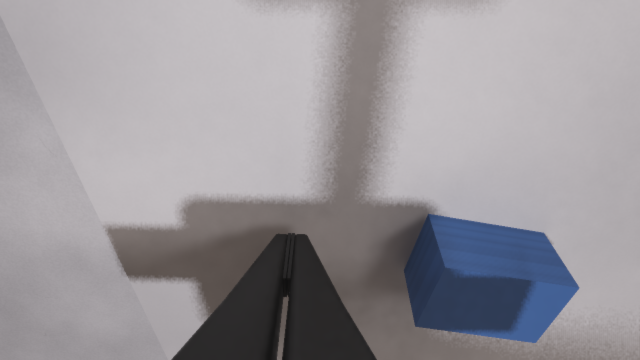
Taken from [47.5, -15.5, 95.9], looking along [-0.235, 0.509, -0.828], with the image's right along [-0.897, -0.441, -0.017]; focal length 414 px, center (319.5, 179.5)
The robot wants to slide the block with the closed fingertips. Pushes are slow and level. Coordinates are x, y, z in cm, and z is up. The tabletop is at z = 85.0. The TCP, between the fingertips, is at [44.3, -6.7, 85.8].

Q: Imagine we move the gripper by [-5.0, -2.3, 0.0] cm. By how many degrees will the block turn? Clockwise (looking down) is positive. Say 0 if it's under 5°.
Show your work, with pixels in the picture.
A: The push goes from [291, 241] to [458, 247].
In the picture, it goes mostly right.
The center of mass is at [481, 278]. Projected to the push's height, it's at [478, 269].
The push's line passes above the center of mass.
Pushing right, above the center of mass, turns it clockwise.
Answer: 17
